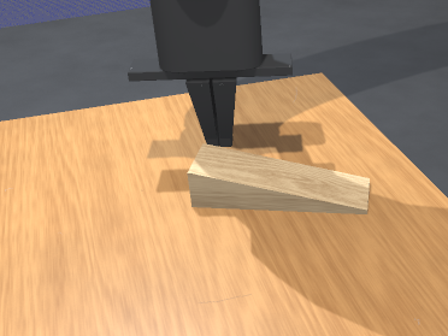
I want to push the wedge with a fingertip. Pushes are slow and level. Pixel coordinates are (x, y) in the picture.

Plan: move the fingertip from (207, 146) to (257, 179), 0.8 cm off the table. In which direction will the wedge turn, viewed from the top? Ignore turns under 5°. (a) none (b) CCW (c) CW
b
